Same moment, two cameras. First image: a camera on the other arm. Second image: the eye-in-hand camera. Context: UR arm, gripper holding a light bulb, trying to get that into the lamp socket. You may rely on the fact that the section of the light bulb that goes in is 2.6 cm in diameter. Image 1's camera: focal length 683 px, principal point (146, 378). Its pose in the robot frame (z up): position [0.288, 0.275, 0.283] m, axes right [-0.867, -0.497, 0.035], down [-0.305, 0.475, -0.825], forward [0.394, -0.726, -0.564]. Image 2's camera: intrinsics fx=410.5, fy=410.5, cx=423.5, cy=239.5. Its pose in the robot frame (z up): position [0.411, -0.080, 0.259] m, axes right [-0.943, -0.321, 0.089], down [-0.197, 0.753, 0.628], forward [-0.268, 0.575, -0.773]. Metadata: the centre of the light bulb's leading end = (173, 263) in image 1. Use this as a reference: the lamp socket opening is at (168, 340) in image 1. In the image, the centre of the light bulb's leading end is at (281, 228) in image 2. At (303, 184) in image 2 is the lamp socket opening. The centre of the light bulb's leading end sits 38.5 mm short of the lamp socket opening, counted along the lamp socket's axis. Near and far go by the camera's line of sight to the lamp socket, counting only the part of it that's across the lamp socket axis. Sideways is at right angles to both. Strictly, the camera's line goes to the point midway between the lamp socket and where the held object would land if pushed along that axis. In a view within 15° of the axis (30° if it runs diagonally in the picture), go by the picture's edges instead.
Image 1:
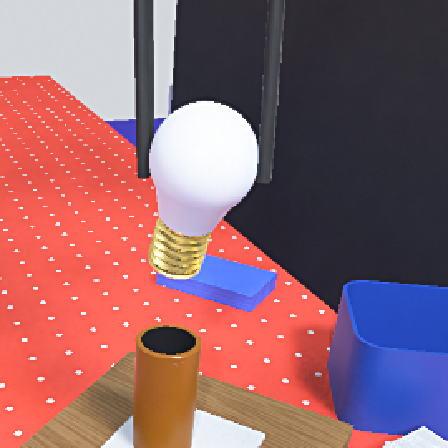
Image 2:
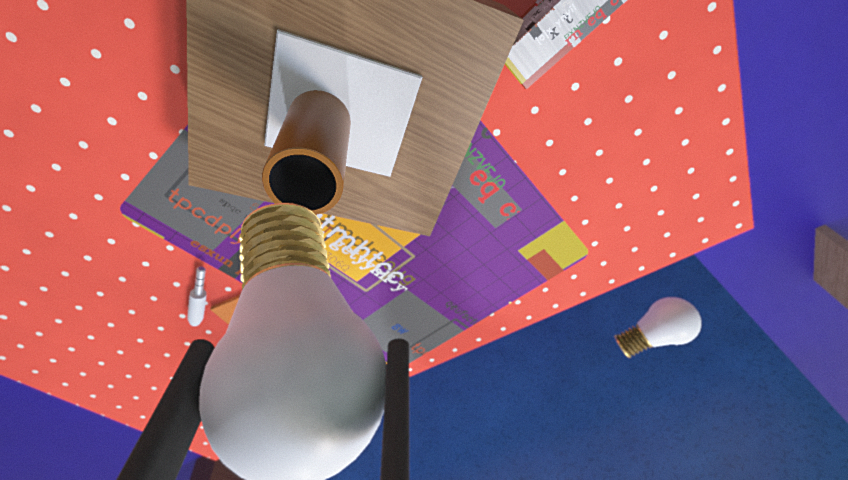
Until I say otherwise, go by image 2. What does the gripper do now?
Tilt the light bulb's back end 16° left and 6° toward the camera, pivoting on its leading end. Shift the light bulb 0.0030 m right and 0.0054 m away from the camera. Then push it straight in.
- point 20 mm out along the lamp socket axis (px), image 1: (170, 304)
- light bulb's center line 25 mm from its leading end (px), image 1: (186, 219)
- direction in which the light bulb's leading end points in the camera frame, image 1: [-0.20, 0.65, 0.73]
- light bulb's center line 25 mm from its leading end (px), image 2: (288, 290)
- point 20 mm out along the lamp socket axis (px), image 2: (295, 211)
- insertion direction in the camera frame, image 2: [-0.09, -0.63, 0.77]
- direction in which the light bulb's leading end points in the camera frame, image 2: [-0.29, -0.75, 0.60]
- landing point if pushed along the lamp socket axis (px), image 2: (298, 171)
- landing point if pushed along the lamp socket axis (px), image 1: (169, 333)

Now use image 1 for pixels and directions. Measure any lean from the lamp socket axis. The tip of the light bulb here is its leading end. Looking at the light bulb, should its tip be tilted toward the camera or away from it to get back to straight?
toward

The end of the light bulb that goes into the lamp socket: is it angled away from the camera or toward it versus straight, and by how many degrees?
Away from the camera, 13°
